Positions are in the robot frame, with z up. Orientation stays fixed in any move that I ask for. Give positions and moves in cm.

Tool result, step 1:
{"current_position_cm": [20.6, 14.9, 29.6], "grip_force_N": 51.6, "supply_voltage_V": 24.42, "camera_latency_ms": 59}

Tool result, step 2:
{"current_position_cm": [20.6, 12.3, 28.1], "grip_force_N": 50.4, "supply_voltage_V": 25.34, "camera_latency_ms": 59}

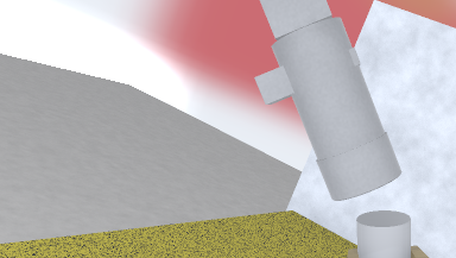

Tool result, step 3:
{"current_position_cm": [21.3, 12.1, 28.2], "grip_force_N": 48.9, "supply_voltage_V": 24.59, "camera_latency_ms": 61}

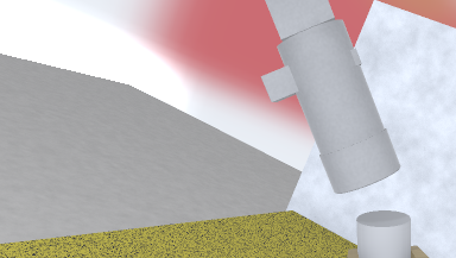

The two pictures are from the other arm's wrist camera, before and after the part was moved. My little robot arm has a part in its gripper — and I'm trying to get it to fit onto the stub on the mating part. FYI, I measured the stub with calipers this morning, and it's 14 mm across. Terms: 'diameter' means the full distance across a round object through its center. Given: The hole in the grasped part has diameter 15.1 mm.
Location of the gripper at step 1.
[20.6, 14.9, 29.6]

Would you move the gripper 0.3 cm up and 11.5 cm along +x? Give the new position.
[32.8, 12.1, 28.5]
